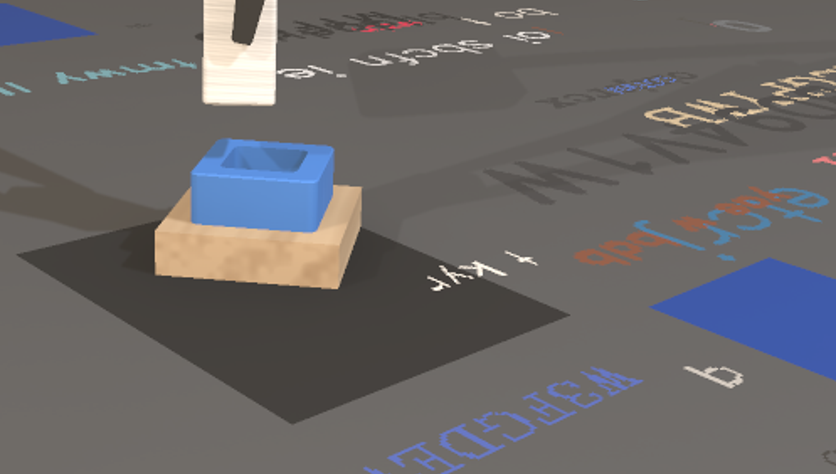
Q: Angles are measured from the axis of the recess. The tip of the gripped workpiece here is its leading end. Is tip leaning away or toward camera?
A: toward
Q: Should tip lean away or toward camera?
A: away
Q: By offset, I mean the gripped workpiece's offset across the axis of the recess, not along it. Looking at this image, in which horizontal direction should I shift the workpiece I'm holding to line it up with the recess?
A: To the right.
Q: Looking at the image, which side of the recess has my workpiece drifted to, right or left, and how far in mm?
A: Left, 6 mm
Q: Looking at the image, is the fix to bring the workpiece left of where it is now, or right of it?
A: The fix is to bring it right.
